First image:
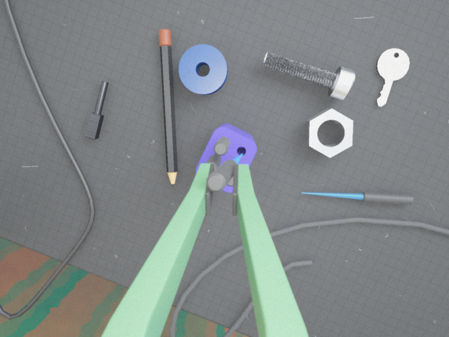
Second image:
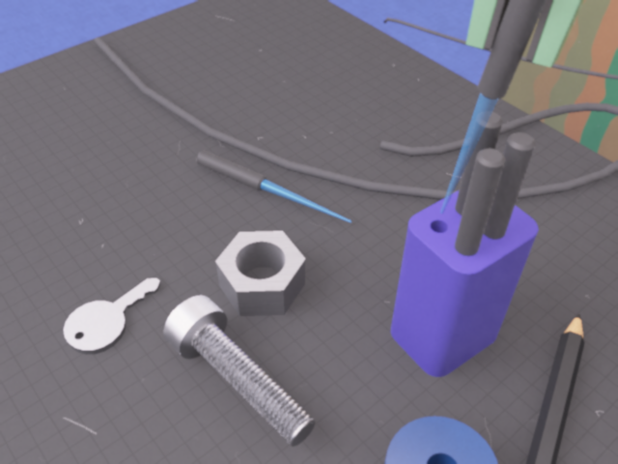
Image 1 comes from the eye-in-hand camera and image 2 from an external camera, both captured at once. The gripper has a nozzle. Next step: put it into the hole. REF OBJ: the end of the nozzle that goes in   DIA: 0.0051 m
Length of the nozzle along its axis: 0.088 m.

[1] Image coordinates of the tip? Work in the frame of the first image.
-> (242, 154)

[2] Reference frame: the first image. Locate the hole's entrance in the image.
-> (241, 151)

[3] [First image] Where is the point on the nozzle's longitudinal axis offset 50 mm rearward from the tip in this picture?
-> (230, 167)

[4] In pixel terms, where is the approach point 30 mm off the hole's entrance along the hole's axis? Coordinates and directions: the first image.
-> (241, 157)

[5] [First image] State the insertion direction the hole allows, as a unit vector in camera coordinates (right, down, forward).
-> [0.05, -0.15, 0.99]

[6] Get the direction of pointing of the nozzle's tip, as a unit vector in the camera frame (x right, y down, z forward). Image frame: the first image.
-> [0.17, -0.16, 0.97]

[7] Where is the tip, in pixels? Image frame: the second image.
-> (441, 212)

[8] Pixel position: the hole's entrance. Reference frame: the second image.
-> (439, 226)

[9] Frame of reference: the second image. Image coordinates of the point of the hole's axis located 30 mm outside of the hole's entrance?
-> (454, 157)

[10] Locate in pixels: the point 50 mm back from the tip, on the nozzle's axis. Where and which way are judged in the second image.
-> (491, 89)

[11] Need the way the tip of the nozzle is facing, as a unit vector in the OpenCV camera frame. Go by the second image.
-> [-0.11, 0.64, 0.76]

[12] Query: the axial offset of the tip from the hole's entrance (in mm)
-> 5.0 mm

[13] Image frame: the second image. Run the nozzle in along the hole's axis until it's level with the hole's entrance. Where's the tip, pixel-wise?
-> (439, 223)

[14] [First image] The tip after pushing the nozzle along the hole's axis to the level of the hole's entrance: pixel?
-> (242, 153)

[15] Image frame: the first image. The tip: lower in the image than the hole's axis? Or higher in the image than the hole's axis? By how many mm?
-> Lower, 1.5 mm

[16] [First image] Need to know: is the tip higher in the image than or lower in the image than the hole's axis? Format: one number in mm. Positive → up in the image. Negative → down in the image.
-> -1.5

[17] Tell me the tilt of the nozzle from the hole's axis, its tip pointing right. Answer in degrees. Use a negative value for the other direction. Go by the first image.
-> 7

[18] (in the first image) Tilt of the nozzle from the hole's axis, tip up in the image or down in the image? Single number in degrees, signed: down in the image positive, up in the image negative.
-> 0

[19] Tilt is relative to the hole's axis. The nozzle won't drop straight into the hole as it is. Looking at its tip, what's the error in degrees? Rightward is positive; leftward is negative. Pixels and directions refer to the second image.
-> -7°
